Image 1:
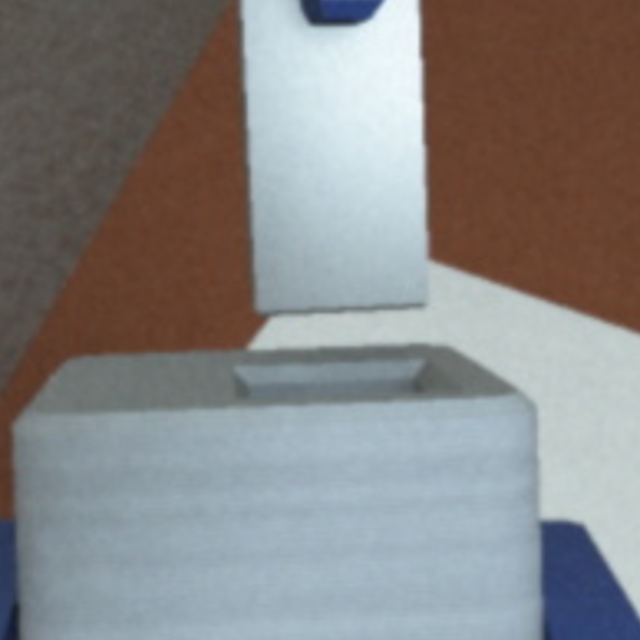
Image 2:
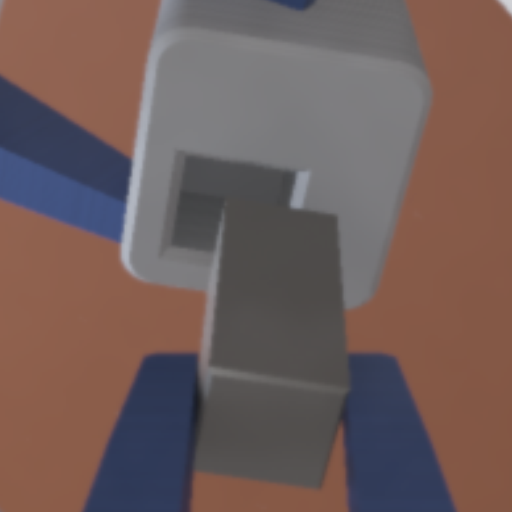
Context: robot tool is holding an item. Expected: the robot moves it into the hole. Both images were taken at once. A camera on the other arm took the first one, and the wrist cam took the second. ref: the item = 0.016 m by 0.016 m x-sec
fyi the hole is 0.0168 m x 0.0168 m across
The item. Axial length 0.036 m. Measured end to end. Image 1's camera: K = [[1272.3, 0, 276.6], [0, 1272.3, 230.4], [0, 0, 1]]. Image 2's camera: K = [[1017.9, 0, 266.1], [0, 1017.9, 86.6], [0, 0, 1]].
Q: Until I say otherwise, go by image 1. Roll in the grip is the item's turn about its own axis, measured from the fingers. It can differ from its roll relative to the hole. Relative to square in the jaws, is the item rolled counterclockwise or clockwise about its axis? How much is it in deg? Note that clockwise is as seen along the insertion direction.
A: 10° clockwise
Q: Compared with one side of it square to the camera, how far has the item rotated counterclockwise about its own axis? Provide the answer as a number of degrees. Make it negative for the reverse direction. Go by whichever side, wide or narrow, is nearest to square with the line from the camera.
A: 6
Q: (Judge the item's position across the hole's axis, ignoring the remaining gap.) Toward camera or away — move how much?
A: 6.0 mm toward the camera.
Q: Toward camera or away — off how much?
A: 6.0 mm away from the camera.
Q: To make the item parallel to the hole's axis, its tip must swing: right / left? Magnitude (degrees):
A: 1° left
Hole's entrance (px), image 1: [339, 377]
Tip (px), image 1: [334, 304]
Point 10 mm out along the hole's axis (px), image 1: [336, 271]
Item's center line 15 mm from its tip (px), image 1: [328, 152]
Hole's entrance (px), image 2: [232, 215]
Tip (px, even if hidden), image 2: [271, 249]
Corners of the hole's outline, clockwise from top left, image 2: [184, 160], [298, 177], [277, 268], [169, 252]
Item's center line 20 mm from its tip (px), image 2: [269, 341]
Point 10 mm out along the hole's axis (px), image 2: [230, 256]
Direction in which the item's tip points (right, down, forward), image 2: [0.02, -0.45, 0.90]
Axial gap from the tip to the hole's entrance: 6.4 mm
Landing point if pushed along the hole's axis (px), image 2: [271, 223]
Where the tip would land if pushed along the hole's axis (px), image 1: [336, 368]
